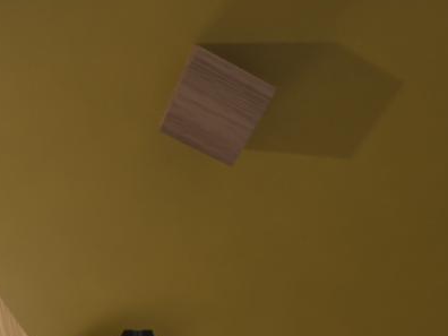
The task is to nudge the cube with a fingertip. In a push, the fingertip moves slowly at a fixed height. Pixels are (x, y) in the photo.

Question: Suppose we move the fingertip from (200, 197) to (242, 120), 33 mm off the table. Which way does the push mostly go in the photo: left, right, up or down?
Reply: up

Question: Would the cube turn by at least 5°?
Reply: Yes
